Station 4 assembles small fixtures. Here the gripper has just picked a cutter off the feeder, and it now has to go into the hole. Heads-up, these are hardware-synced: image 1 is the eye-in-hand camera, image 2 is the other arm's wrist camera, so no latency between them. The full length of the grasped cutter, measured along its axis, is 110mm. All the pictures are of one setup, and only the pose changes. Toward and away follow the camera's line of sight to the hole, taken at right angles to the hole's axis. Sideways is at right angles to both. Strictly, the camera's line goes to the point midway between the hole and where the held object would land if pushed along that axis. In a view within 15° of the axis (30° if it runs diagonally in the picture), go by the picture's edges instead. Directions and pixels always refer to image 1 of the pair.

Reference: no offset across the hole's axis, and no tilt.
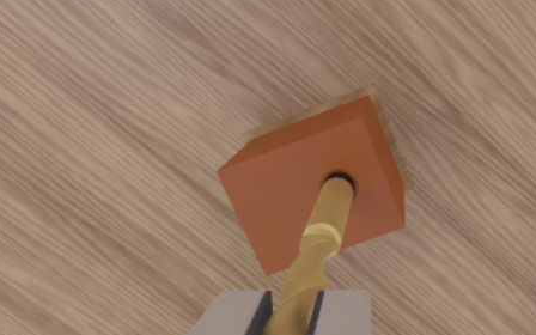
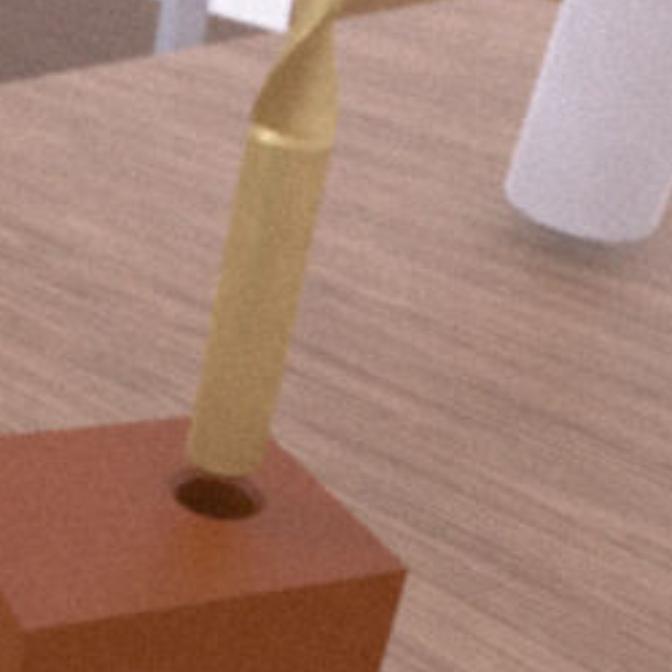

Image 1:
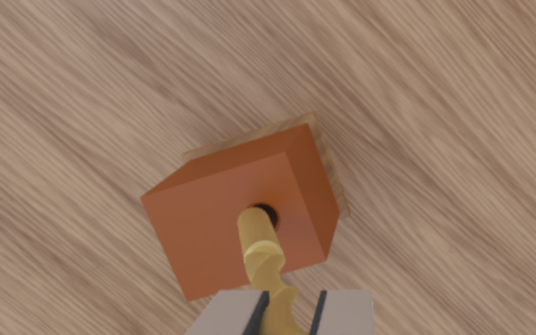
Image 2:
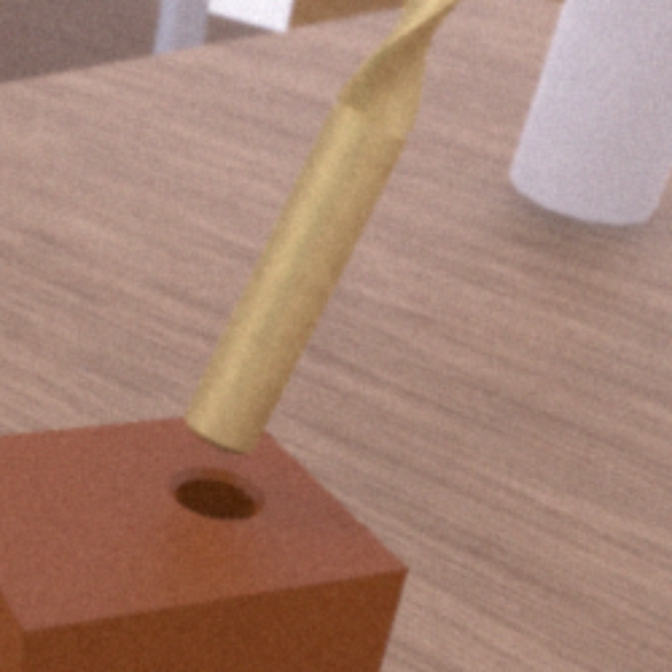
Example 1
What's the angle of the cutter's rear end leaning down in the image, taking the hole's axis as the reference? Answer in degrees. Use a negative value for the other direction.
-6
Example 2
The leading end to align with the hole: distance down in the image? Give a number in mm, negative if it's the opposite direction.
2
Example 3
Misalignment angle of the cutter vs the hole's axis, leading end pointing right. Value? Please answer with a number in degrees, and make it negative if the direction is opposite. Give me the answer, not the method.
-16
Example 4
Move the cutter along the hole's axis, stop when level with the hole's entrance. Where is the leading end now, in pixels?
[258, 214]
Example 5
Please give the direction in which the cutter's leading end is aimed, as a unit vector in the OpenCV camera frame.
[-0.28, -0.18, 0.94]
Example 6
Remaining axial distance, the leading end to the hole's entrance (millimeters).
8 mm

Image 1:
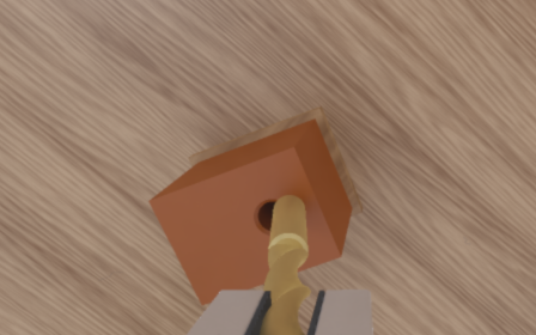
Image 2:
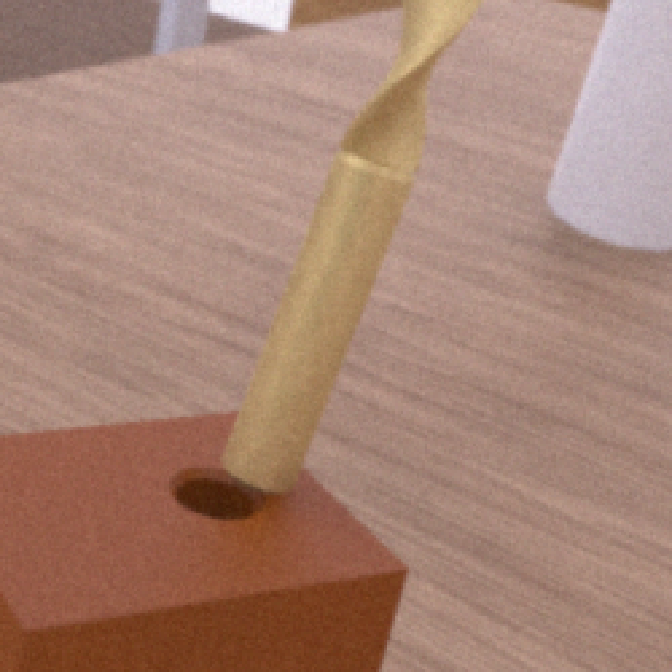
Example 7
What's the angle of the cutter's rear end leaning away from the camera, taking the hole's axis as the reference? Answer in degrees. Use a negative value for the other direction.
-8
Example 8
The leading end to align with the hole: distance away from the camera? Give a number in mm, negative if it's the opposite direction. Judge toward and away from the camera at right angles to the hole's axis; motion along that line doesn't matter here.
6
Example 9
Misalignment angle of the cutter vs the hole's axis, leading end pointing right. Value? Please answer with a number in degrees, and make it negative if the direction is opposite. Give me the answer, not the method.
-6
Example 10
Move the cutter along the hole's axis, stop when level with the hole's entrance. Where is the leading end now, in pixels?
[290, 208]
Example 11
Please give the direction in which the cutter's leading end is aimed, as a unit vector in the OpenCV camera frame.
[-0.16, -0.22, 0.96]
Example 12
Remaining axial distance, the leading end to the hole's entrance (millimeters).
1 mm

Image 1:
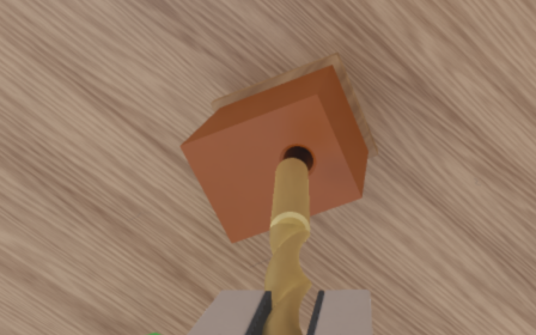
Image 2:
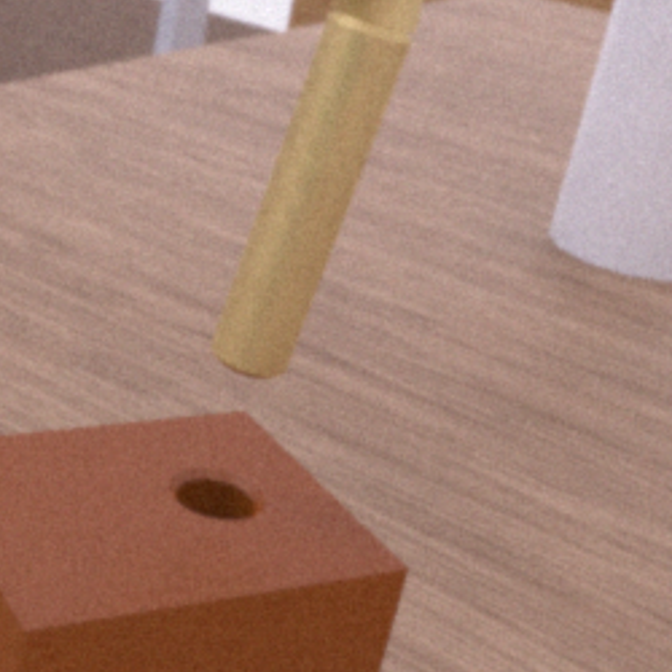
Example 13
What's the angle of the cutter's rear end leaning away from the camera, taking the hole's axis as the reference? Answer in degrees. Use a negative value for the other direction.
-4
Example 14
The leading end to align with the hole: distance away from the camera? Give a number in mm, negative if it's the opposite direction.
3
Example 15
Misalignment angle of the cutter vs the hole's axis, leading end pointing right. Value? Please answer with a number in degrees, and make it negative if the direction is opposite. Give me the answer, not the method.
-7
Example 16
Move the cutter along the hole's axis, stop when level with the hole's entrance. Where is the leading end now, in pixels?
[300, 154]
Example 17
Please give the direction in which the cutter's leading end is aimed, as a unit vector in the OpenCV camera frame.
[-0.14, -0.37, 0.92]
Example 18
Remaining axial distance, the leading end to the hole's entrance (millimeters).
19 mm

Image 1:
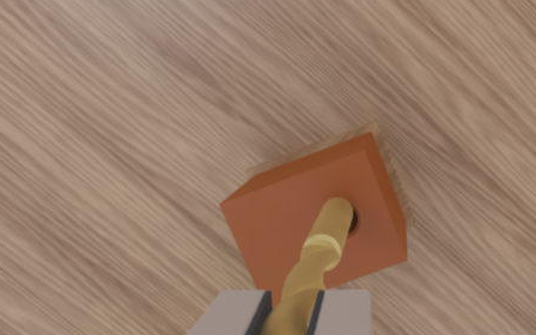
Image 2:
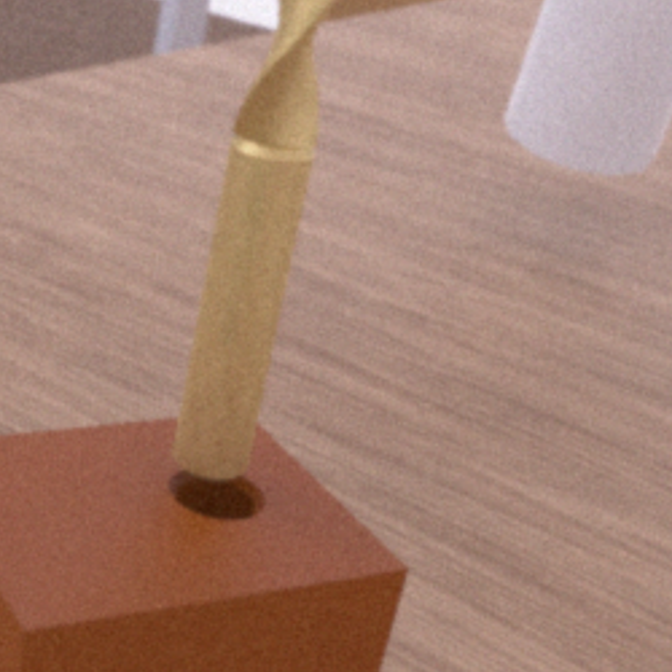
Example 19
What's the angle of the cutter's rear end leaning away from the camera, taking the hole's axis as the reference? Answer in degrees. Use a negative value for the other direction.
0
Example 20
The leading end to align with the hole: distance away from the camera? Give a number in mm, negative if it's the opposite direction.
3
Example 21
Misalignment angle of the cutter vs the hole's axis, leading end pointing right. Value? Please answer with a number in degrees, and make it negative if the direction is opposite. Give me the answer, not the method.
0
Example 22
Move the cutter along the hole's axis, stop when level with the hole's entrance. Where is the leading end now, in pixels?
[338, 210]
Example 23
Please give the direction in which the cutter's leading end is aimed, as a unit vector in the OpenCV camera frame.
[0.00, -0.21, 0.98]
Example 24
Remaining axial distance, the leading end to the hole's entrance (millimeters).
2 mm
